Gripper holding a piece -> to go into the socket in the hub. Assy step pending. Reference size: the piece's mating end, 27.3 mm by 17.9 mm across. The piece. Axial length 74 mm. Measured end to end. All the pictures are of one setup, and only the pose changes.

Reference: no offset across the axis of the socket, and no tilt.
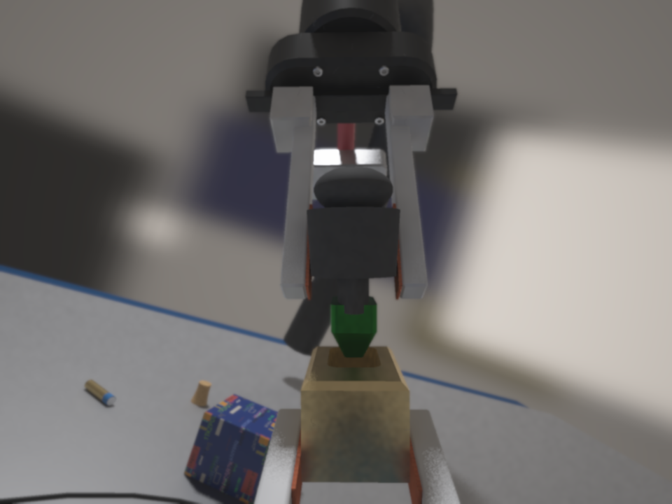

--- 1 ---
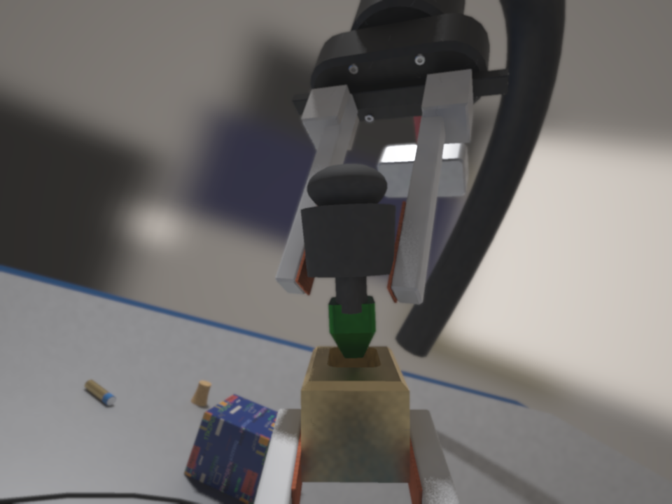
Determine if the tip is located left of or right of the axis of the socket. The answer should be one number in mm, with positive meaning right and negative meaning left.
0

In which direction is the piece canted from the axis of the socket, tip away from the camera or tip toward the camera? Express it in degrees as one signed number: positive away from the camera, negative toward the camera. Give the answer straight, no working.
-1

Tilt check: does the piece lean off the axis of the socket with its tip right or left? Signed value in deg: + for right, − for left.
+2

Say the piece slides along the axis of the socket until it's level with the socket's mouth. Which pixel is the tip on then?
(353, 358)

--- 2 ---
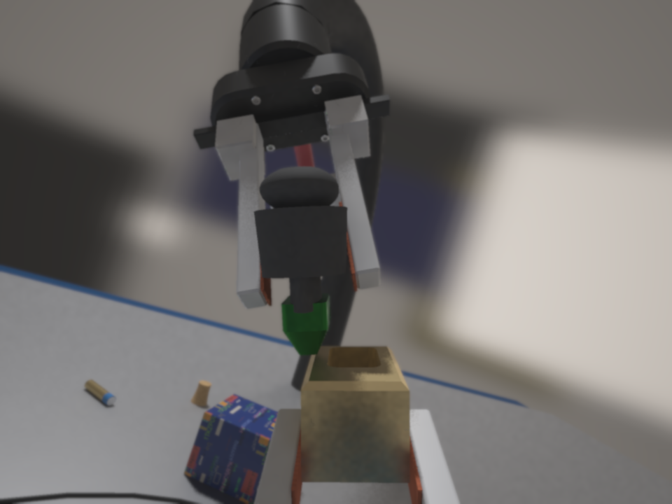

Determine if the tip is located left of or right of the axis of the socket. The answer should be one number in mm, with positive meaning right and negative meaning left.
-18

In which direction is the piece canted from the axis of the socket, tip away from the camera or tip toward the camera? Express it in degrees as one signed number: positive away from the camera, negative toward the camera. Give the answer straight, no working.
+1

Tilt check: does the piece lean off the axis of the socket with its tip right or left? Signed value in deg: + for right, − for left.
+3

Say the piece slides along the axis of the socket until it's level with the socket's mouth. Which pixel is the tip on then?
(309, 355)

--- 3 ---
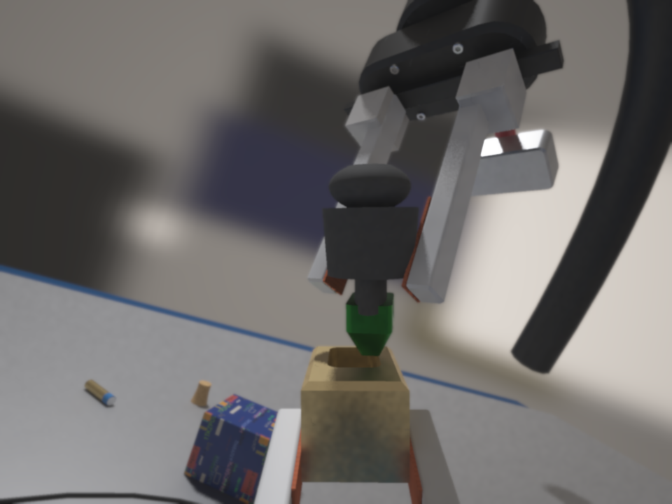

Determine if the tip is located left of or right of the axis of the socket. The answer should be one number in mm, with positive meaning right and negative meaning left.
+7

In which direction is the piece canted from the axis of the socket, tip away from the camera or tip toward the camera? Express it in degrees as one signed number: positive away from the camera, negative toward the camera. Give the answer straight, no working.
+4

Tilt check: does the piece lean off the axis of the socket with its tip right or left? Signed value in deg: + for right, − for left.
0

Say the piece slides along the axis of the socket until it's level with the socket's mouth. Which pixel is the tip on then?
(371, 356)

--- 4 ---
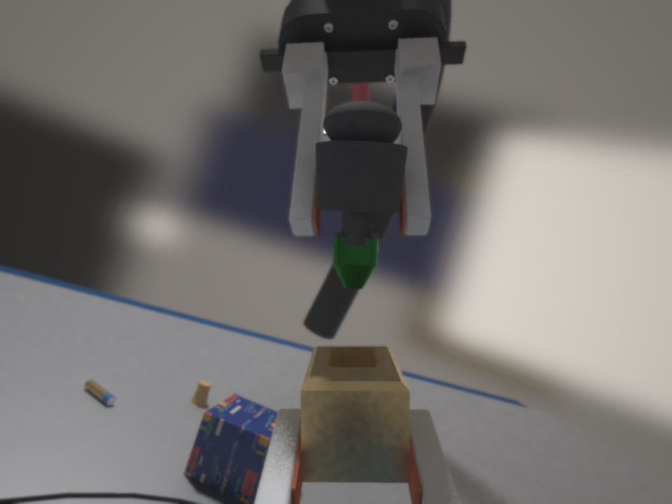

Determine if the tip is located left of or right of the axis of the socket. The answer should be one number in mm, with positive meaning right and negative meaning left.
0

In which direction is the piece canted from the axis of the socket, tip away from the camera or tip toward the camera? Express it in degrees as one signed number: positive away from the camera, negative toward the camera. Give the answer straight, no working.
+6

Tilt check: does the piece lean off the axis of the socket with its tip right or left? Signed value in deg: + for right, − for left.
-3

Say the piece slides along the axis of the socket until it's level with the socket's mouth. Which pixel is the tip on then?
(354, 350)

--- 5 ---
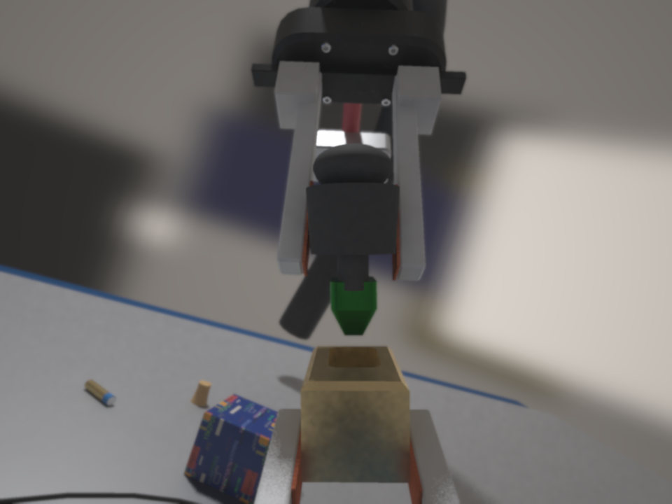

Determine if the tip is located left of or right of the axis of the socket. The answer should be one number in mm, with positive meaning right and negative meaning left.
0

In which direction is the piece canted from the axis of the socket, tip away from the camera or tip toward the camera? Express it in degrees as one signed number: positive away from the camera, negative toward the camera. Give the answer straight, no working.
0

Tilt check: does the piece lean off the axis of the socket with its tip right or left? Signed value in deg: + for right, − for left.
0

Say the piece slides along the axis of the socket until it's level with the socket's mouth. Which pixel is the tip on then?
(353, 356)
